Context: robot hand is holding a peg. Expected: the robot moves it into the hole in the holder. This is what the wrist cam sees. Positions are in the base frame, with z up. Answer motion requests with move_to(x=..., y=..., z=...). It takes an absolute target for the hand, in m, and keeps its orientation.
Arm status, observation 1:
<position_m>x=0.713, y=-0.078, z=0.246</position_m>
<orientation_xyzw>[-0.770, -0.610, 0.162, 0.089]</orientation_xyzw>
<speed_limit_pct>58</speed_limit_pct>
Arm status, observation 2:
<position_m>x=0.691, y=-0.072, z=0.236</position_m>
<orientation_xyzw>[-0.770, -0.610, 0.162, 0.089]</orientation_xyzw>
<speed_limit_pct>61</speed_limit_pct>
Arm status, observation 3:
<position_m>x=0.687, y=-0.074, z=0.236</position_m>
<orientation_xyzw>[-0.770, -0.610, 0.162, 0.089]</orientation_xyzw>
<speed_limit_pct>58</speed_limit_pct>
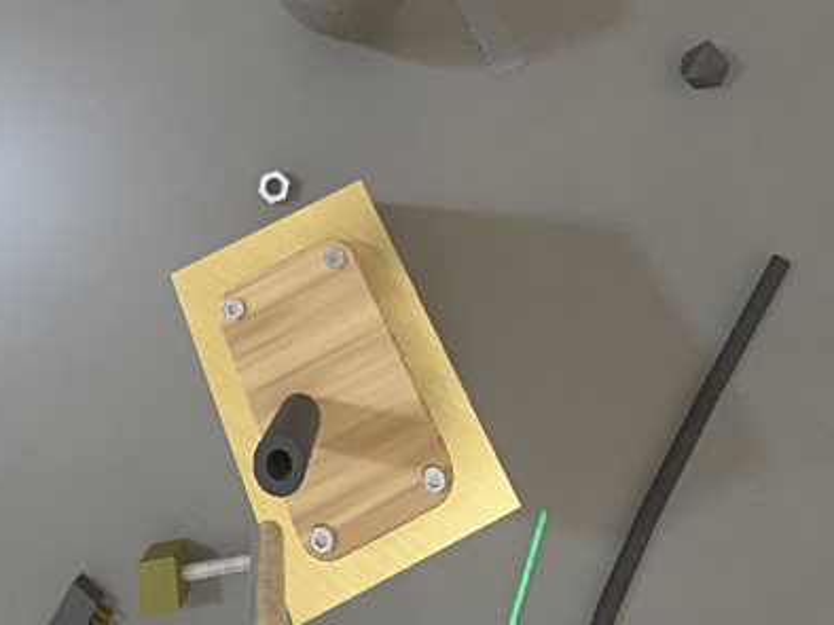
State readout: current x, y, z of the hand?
x=0.687, y=-0.074, z=0.236

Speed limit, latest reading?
58%

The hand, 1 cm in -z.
move_to(x=0.687, y=-0.074, z=0.226)
